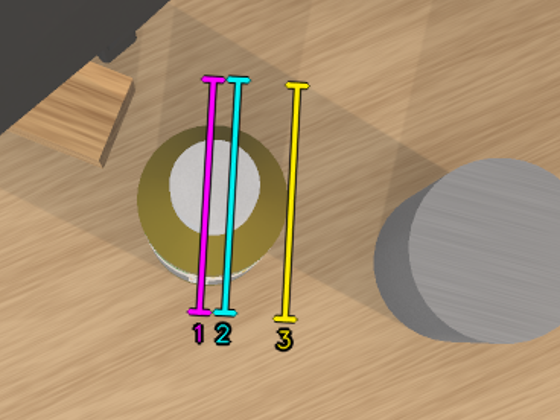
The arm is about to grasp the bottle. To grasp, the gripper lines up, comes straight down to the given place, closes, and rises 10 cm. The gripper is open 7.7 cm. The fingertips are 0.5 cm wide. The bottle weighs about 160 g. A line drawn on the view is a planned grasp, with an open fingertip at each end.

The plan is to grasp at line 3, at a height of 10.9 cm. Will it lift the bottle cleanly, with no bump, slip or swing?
No.
